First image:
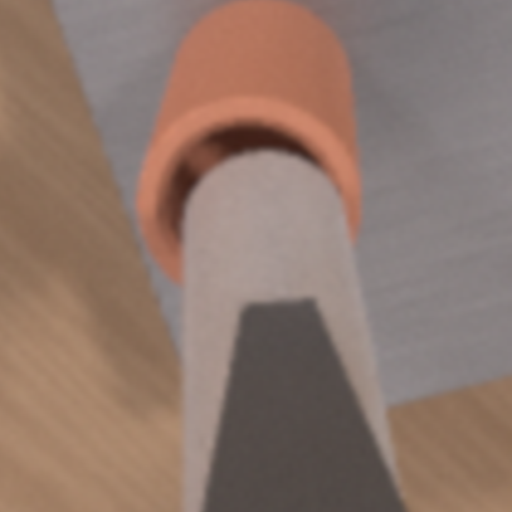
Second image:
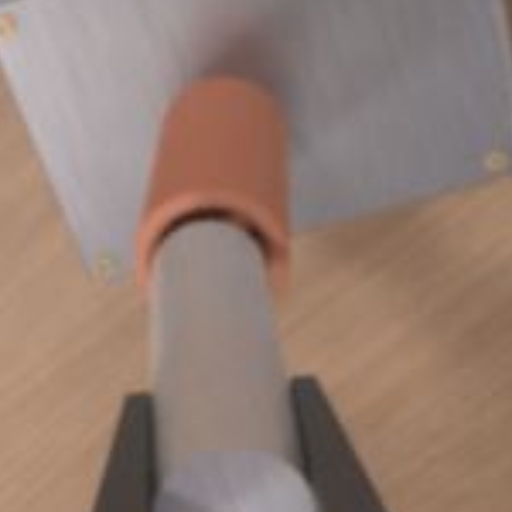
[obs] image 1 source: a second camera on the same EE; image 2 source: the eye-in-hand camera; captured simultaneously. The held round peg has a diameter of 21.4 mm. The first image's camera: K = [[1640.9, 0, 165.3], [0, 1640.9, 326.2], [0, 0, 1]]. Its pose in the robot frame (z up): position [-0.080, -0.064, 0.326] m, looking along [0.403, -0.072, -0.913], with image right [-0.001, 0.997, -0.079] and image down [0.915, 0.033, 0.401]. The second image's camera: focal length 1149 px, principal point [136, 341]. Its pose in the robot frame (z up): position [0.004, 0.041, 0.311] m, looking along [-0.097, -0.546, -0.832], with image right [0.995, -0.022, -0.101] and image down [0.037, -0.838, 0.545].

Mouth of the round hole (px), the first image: [248, 207]
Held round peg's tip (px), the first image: [264, 226]
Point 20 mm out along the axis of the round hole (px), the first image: [243, 260]
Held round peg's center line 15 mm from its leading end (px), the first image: [269, 279]
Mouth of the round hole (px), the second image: [211, 262]
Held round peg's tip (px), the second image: [208, 273]
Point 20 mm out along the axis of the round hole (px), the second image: [206, 316]
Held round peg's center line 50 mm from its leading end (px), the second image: [223, 417]
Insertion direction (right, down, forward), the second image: [0.10, -0.54, 0.83]
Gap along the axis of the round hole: 8 mm
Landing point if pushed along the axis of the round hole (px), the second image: [210, 252]
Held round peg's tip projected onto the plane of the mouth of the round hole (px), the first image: [266, 205]
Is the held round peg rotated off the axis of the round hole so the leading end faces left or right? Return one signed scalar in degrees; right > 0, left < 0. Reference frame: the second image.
-5
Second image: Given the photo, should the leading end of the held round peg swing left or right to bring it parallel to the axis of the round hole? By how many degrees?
Right, 5 degrees
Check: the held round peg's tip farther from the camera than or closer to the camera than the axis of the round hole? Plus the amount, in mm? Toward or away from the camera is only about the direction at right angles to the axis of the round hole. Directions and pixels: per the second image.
Closer, 2 mm
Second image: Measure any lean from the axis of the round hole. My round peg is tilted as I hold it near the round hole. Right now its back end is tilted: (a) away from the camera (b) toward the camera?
b
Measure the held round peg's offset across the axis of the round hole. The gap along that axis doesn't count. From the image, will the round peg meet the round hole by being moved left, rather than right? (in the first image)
Yes
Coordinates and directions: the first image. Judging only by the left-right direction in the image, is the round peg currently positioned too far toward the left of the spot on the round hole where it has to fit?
No
